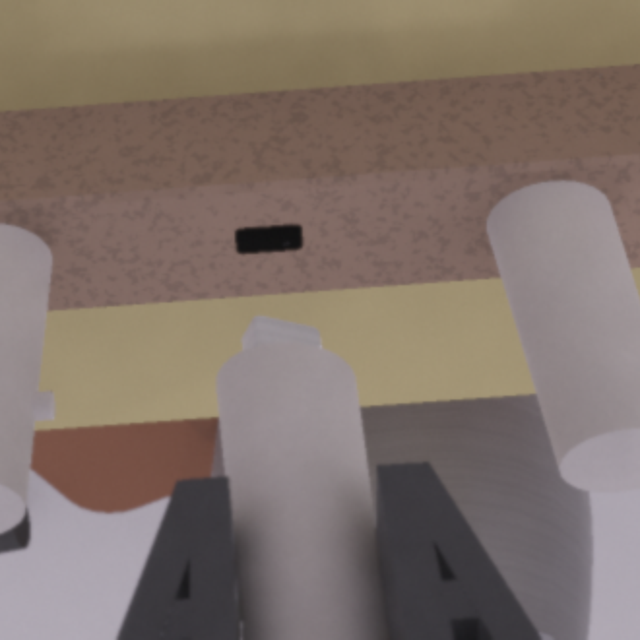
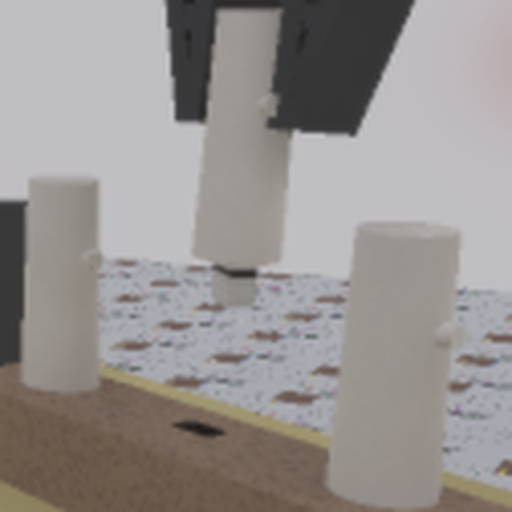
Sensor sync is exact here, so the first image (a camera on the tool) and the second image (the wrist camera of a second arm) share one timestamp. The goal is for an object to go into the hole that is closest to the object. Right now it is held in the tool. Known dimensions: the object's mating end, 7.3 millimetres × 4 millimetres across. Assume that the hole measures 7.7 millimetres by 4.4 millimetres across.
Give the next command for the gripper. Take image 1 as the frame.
Roll the object 24 deg anticlockwise, as seen from its back end. Shift the object 5 mm away from the viewer. Then slide it straight in.
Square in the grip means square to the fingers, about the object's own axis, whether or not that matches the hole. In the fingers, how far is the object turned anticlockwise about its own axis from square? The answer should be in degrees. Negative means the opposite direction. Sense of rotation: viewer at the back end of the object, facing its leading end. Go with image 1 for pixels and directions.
-24
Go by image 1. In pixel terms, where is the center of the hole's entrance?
(269, 239)
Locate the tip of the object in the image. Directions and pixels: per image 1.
(280, 333)
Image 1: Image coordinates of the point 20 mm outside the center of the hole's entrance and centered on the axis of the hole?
(282, 380)
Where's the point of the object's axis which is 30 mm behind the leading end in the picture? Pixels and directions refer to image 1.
(312, 600)
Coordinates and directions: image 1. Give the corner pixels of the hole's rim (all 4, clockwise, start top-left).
(233, 228), (302, 223), (303, 250), (236, 255)
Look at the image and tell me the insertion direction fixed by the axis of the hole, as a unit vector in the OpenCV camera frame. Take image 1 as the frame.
[-0.05, -0.67, 0.74]
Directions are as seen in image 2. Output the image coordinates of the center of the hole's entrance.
(199, 428)
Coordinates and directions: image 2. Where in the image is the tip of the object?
(231, 302)
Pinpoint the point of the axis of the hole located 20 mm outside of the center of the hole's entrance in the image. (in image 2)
(206, 291)
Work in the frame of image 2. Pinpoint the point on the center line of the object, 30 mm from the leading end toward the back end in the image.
(252, 82)
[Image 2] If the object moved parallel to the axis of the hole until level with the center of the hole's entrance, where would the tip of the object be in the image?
(224, 423)
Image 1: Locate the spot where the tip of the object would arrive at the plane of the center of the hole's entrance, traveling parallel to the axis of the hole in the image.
(268, 209)
